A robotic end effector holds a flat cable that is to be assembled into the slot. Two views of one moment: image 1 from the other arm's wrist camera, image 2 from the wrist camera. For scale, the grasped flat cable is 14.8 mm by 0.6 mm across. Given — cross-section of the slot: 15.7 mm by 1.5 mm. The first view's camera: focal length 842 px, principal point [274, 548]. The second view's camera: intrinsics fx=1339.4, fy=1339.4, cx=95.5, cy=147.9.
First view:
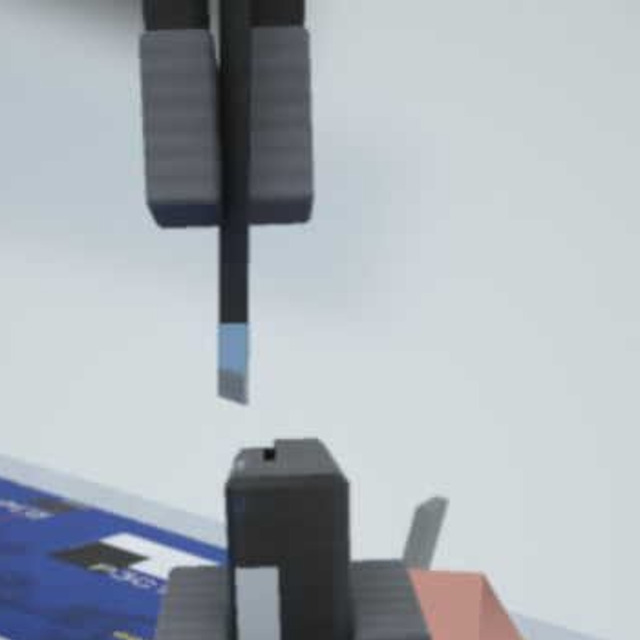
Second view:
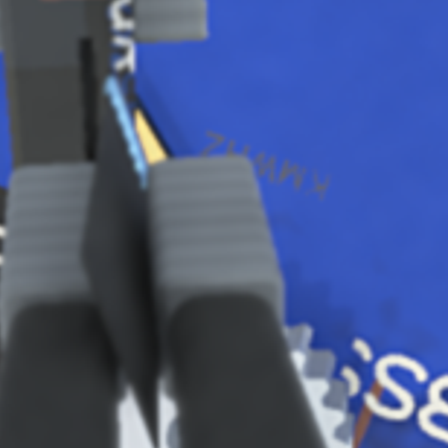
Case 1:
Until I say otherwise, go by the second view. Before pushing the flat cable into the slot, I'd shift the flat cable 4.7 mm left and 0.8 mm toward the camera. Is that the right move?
Not yet. Swing the flat cable's tail end 3° right and 2° away from the camera, pivoting on its leading end. Roll it 17° clockwise, as seen from its tail end. Then make that move, and guide it straight in.
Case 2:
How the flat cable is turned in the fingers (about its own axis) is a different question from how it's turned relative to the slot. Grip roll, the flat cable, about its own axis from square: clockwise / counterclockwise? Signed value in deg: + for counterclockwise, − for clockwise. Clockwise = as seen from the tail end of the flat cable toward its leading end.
17
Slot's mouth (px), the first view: [268, 454]
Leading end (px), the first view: [232, 400]
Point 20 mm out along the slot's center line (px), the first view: [263, 301]
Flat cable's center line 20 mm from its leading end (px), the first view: [233, 243]
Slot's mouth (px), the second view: [90, 108]
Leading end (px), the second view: [135, 133]
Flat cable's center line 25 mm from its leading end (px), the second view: [130, 213]
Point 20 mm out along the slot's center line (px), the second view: [90, 170]
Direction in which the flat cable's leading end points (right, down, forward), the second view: [0.05, -0.29, 0.96]
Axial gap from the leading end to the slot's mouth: 7.3 mm
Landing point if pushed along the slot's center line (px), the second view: [133, 113]
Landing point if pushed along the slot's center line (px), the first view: [234, 454]
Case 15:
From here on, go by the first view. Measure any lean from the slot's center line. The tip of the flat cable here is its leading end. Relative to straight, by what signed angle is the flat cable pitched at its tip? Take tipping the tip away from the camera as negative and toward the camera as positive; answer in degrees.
-2°
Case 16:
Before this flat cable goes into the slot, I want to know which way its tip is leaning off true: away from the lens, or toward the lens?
Away from the lens
